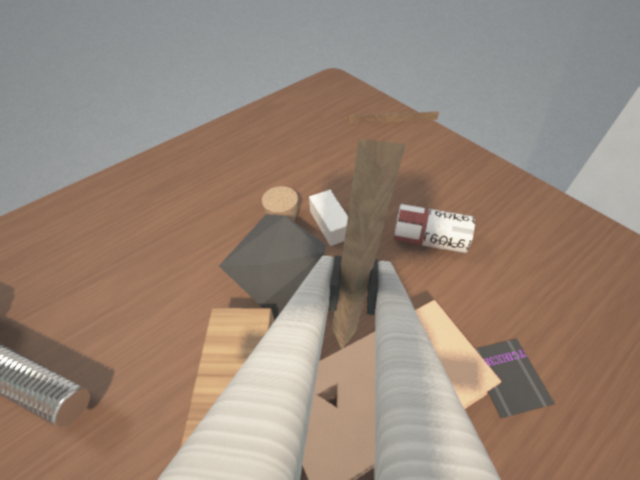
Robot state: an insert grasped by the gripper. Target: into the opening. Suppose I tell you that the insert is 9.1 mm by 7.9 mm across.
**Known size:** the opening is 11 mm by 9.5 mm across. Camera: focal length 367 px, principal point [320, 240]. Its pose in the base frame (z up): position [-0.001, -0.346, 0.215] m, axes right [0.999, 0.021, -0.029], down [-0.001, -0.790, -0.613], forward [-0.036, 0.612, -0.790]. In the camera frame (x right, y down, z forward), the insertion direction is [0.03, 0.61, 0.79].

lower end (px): [343, 336]
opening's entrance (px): [330, 395]
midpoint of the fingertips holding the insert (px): [355, 270]
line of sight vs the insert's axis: 24°
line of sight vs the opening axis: 15°
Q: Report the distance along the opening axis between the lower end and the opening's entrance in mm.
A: Can't tell exactly when looking along the axis: probably 32 to 51 mm. A look from the side would help.
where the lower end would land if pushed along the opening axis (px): [341, 377]
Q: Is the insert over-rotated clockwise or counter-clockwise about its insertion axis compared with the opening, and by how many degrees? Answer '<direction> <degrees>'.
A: clockwise 35
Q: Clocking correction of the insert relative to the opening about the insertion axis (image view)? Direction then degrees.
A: CCW 35 deg
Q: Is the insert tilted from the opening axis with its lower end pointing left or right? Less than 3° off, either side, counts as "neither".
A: left
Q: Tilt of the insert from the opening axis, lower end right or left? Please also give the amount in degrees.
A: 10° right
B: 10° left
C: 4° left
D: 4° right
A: C
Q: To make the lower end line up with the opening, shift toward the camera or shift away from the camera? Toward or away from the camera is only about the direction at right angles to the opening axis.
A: toward
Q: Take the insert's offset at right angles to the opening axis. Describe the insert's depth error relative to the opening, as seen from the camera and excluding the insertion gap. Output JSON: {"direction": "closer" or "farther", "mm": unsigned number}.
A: {"direction": "farther", "mm": 8}
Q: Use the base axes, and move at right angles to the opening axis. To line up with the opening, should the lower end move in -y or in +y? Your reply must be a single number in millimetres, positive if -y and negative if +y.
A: 8
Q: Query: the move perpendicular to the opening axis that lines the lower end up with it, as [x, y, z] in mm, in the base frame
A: [-4.9, -8.3, 0.0]
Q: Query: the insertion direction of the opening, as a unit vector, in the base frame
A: [0.00, 0.00, -1.00]
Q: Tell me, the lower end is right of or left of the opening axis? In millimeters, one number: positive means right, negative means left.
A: 5
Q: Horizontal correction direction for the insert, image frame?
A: left
